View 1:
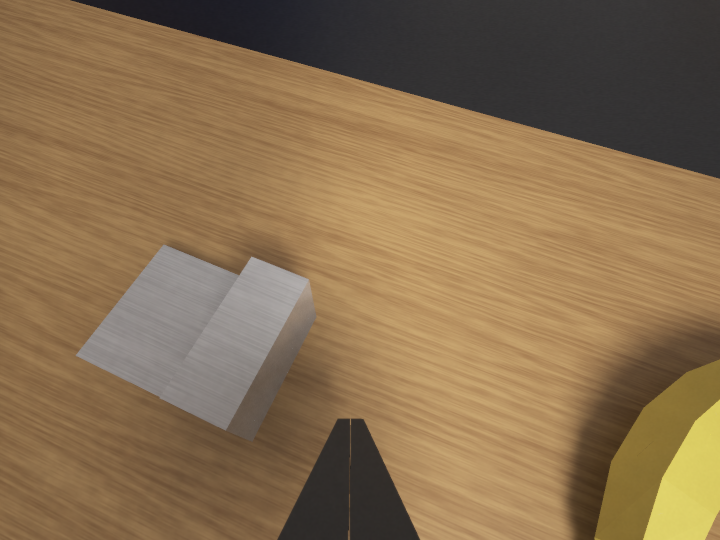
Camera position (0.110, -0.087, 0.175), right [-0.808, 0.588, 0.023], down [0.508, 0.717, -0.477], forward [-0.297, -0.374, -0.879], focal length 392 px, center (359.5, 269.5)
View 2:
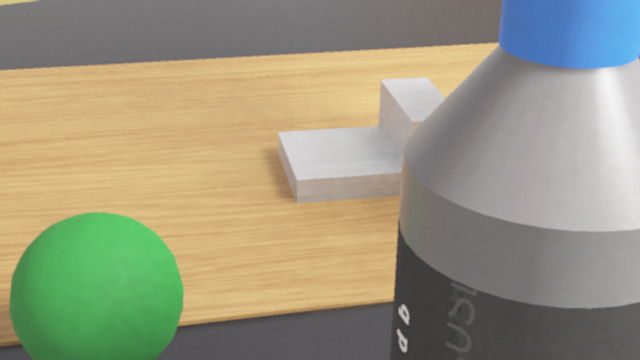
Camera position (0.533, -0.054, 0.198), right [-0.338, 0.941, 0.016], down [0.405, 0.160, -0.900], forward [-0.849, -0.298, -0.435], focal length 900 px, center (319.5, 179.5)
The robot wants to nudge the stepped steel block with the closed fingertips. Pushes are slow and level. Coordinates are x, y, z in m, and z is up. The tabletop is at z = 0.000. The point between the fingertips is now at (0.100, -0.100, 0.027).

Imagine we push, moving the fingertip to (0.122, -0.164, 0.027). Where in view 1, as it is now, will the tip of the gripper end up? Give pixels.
(210, 322)

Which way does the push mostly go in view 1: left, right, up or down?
left

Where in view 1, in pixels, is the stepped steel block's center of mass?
(220, 338)

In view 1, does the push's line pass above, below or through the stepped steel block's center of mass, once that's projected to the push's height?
Through it

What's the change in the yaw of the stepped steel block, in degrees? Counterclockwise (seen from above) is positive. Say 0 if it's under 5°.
0

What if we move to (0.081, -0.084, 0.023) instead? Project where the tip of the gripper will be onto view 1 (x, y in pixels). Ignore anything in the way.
(420, 433)

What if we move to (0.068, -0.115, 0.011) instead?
(391, 354)
